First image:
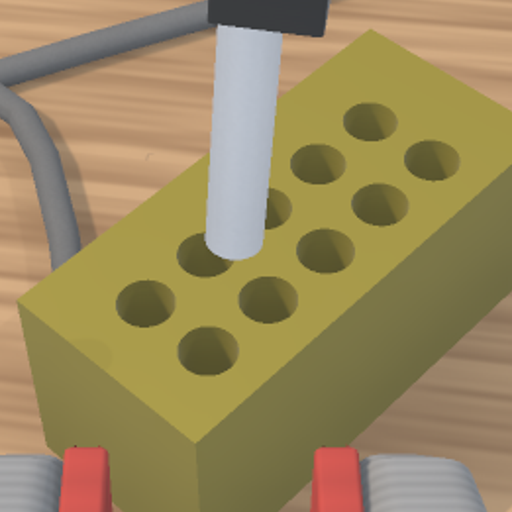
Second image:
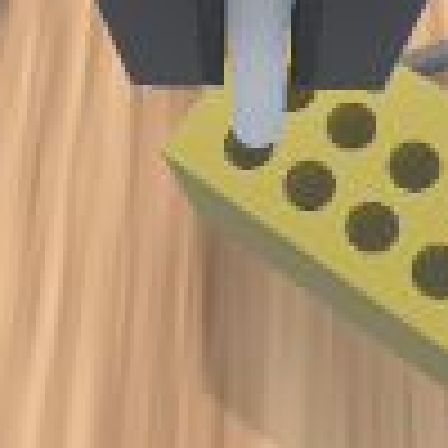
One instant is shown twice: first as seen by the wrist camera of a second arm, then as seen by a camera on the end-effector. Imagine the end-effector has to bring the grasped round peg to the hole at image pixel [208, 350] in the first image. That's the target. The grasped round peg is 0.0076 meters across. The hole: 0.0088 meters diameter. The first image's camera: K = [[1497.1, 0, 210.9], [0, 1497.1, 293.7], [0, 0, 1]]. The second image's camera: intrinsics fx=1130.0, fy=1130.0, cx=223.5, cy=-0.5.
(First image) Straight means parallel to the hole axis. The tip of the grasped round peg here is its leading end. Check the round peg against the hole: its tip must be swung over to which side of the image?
Right
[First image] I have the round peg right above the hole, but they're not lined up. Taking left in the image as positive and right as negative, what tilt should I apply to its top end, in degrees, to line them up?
4°
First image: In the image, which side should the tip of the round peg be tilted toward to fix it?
Right
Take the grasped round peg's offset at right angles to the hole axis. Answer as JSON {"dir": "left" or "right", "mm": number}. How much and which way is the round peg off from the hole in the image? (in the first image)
{"dir": "right", "mm": 4}
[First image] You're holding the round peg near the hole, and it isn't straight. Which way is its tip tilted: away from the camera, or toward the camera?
toward
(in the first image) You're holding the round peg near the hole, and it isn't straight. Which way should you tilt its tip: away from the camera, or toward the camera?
away
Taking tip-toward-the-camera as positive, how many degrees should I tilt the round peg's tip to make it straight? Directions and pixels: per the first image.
-6 degrees
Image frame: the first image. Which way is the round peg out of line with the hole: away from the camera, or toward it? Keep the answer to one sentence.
It is out of line away from the camera.
